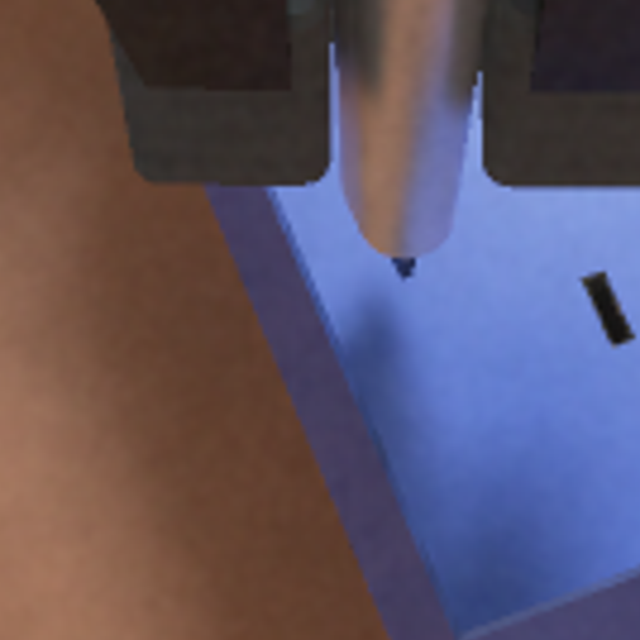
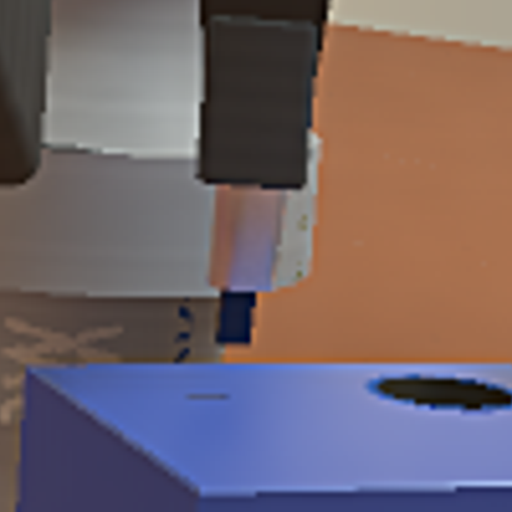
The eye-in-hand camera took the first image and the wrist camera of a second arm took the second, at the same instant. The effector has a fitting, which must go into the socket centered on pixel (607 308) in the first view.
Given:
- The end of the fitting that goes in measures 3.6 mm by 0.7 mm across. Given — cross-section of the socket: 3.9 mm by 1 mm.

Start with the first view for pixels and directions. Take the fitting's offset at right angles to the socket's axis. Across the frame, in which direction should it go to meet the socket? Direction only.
right
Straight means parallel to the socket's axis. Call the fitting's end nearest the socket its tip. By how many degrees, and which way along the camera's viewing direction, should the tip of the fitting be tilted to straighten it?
3° away from the camera
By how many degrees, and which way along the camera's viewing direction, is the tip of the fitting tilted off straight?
3° toward the camera
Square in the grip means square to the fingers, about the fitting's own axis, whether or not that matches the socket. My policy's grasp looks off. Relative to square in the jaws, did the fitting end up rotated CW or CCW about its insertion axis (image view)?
CCW
